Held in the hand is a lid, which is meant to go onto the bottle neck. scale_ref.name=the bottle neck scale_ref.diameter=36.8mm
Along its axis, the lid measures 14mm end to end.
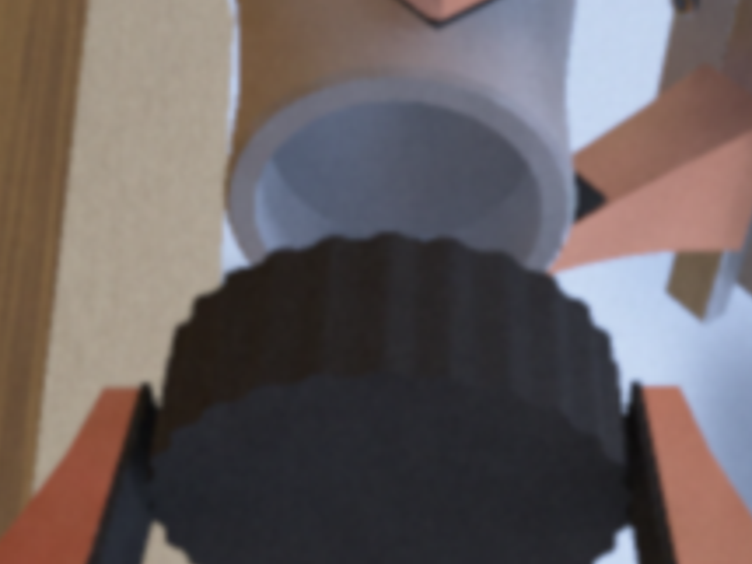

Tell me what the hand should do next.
It's lined up and straight, so slide it straight on.
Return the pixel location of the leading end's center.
(393, 395)
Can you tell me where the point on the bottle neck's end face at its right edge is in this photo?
(565, 226)
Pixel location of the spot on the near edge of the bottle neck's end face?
(403, 77)
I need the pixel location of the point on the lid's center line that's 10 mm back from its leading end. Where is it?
(390, 484)
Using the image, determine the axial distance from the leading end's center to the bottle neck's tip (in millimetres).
23 mm
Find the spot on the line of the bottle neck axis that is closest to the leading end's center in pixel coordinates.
(393, 393)
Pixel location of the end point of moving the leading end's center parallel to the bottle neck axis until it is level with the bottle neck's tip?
(398, 222)
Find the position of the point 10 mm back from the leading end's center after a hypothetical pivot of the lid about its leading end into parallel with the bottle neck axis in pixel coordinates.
(390, 484)
